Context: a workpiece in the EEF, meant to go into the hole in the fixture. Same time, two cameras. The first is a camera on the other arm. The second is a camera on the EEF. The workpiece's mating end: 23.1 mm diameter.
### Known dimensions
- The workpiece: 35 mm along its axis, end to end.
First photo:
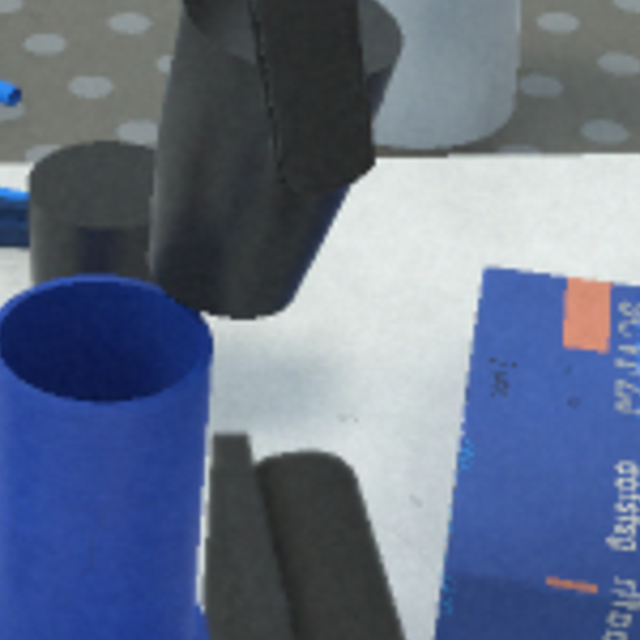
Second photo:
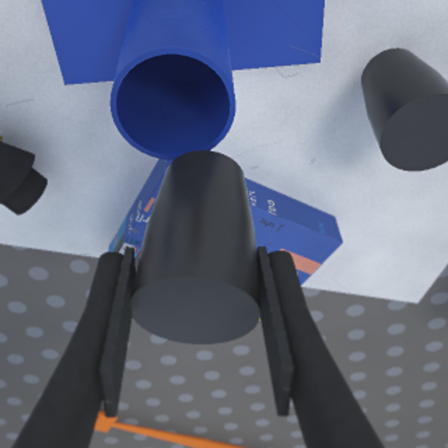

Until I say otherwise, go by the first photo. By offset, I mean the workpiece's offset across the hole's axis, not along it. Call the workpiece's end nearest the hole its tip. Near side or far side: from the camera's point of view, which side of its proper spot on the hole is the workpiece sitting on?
Far side
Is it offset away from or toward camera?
Away
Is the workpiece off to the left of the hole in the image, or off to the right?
It's off to the right.
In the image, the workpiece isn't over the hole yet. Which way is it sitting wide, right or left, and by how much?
Right, 14.1 mm
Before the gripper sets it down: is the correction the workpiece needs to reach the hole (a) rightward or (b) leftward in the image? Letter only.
b
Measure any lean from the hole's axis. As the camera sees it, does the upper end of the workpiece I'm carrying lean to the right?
Yes
